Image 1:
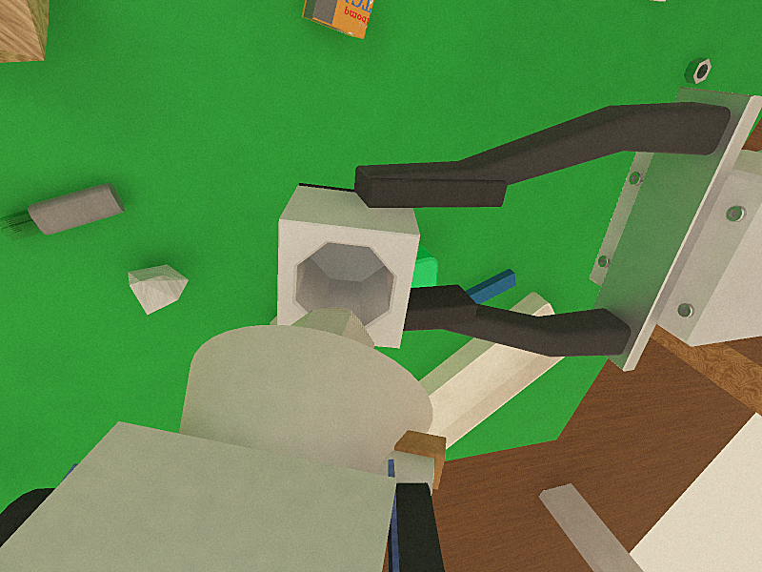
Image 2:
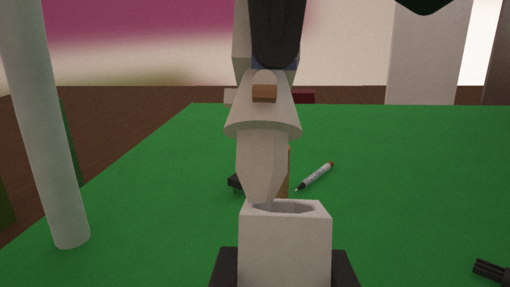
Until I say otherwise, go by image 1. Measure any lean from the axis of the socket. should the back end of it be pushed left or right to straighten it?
right
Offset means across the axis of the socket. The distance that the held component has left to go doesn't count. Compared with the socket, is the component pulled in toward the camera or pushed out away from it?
Pushed out
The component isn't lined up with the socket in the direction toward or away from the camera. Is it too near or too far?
Too far
